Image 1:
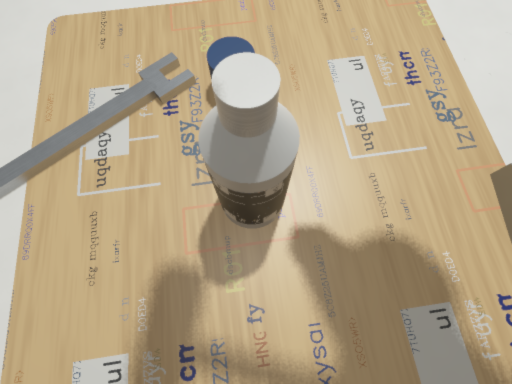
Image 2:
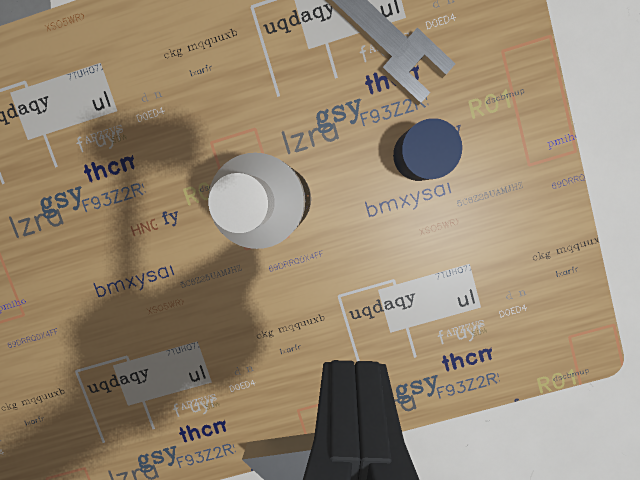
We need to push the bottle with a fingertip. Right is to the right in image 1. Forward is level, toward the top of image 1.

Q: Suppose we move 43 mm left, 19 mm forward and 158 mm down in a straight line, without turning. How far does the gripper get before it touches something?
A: All the way
